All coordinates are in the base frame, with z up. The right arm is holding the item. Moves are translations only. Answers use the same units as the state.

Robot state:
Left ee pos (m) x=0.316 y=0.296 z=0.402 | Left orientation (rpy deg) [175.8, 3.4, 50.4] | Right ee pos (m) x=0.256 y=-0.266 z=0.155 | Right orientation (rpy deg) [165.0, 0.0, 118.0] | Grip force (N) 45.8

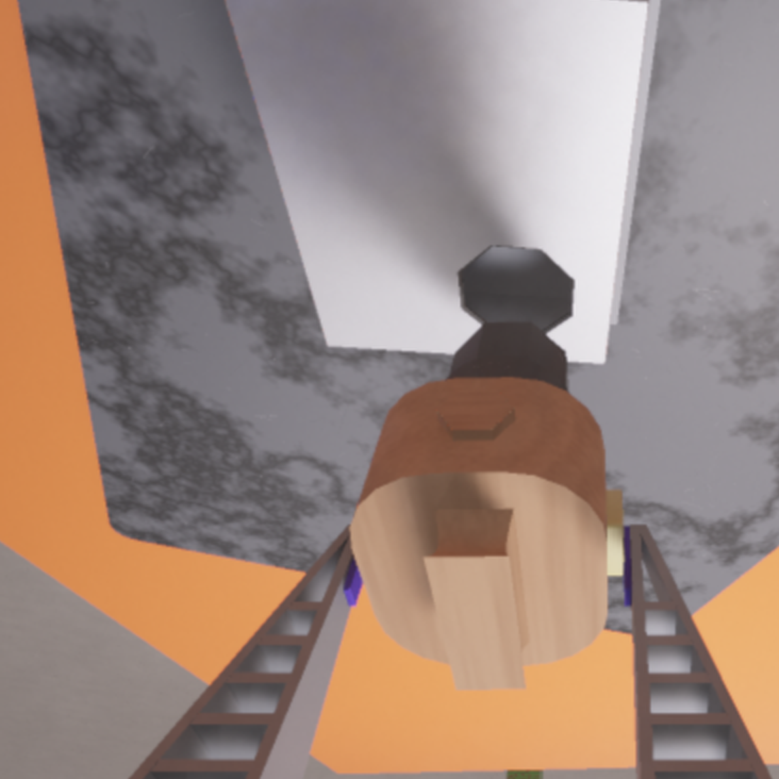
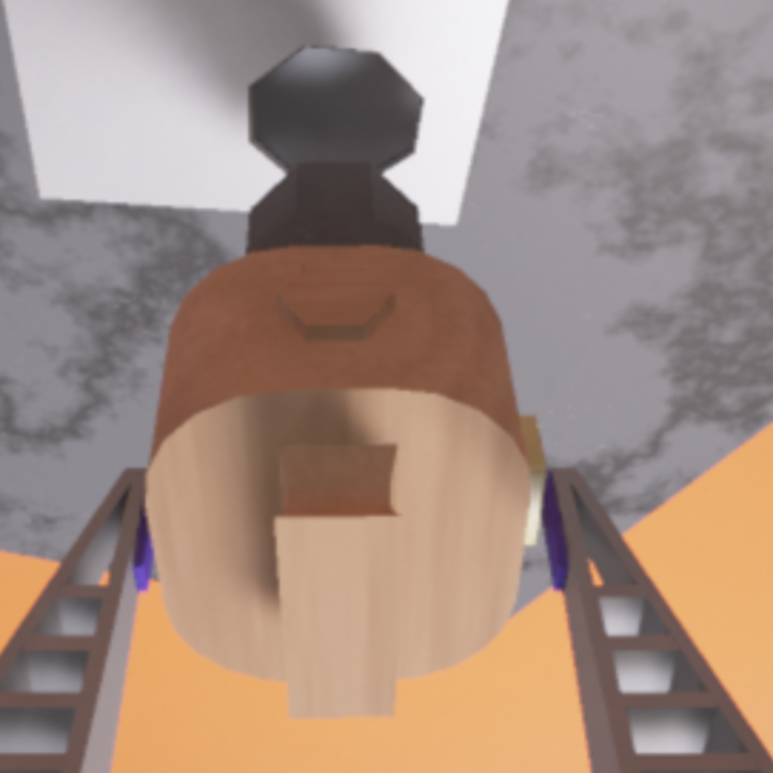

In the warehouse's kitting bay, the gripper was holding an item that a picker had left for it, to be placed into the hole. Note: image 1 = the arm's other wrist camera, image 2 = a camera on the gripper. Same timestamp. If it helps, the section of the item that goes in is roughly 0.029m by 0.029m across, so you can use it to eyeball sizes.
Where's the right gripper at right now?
x=0.256 y=-0.266 z=0.155

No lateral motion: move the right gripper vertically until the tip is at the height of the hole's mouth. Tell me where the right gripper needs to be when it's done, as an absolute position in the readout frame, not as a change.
x=0.256 y=-0.266 z=0.131

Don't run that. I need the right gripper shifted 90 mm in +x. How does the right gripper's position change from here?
x=0.090 y=0.000 z=0.000
